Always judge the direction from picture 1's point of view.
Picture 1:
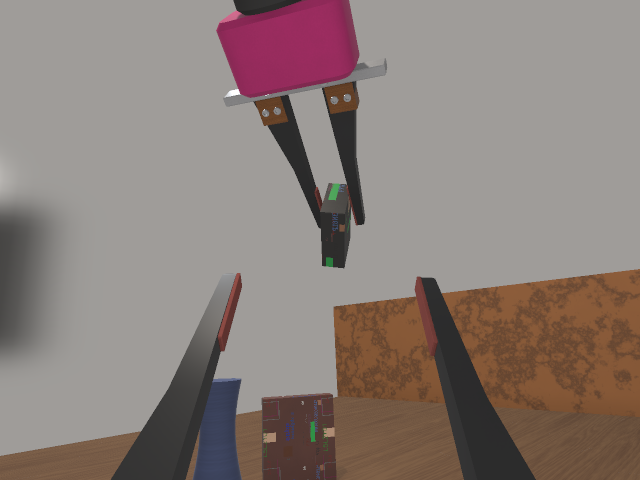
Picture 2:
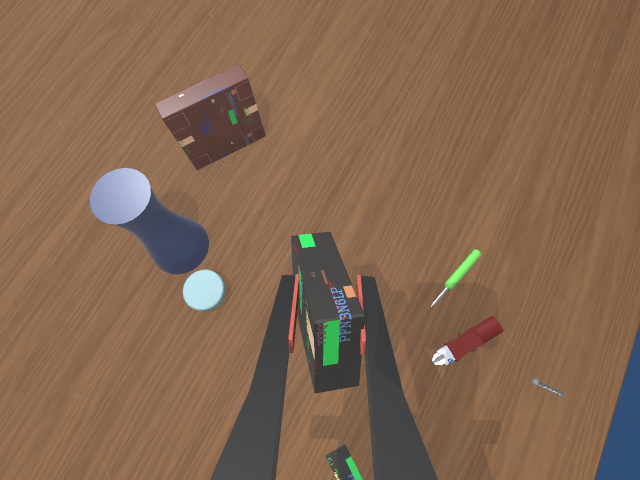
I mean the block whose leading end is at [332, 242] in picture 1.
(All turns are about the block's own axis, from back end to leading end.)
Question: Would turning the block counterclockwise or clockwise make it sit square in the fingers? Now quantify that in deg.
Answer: 13.1 degrees counterclockwise
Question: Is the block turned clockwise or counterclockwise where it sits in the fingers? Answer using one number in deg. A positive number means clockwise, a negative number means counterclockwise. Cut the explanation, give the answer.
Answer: 13.1
